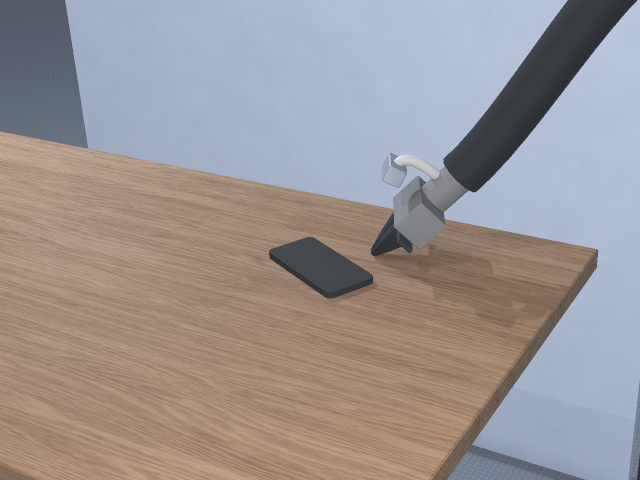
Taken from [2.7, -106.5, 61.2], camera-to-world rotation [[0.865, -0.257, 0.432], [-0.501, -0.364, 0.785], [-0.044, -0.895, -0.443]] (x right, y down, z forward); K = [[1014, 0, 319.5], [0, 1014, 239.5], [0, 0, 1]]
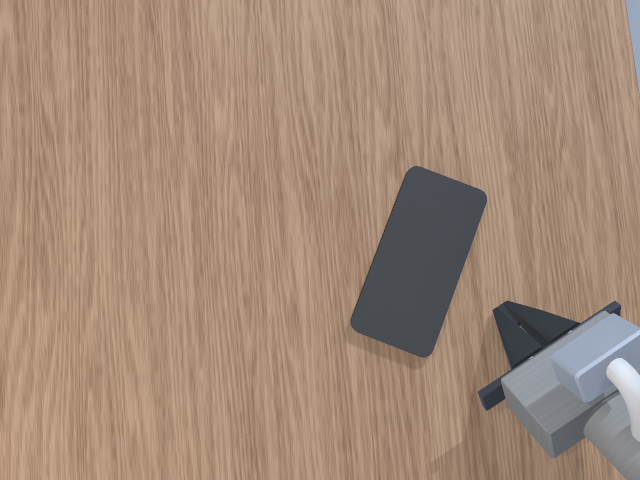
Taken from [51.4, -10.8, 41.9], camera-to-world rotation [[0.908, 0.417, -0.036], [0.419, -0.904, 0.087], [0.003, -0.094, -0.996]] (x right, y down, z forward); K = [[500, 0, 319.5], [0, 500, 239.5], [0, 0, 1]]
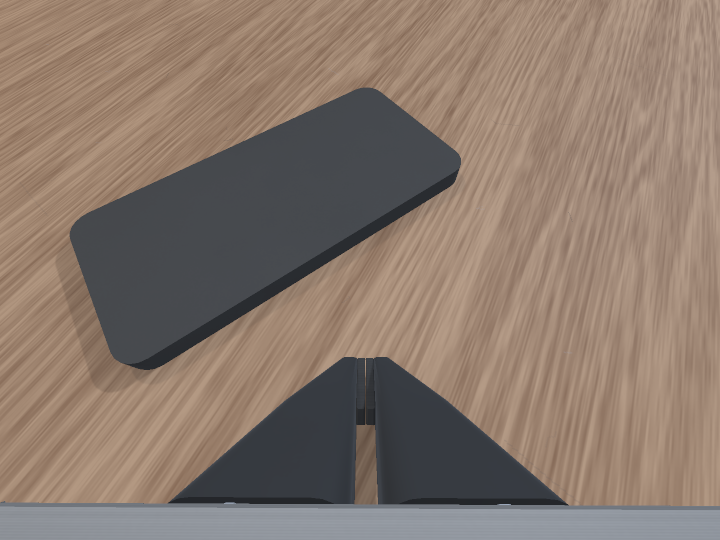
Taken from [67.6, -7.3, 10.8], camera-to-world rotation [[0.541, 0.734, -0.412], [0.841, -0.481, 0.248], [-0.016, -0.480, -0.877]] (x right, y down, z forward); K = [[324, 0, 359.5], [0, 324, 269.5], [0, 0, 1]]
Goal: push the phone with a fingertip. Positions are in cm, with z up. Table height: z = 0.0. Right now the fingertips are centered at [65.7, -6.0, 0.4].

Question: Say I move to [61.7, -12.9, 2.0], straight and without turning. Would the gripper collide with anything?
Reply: No

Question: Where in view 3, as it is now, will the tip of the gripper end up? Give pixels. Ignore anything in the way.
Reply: [71, 368]
